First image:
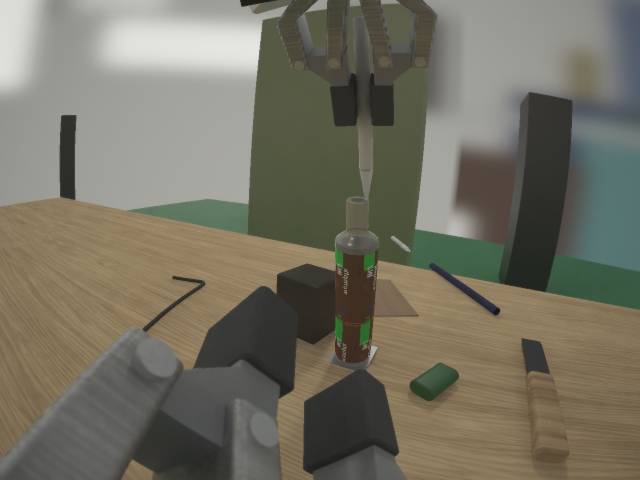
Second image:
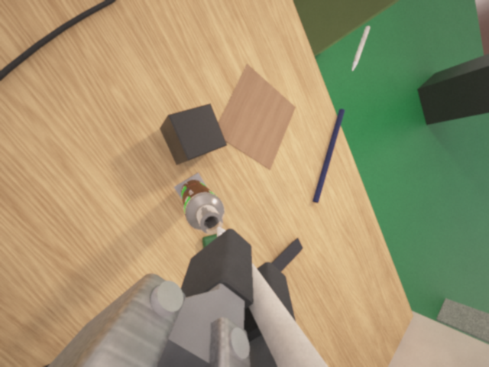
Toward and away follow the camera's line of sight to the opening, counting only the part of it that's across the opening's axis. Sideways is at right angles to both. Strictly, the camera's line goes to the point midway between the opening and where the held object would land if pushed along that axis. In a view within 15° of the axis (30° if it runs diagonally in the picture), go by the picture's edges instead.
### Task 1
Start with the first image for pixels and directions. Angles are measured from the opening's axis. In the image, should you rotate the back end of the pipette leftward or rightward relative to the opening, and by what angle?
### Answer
Rightward, 2°

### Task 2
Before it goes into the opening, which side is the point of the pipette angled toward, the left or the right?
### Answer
It's angled toward the right.

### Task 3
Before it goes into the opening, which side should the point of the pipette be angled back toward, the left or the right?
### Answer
It should be angled back toward the left.

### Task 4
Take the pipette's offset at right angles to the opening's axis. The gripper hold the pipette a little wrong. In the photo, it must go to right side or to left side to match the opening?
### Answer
Left side

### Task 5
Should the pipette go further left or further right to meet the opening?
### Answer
left
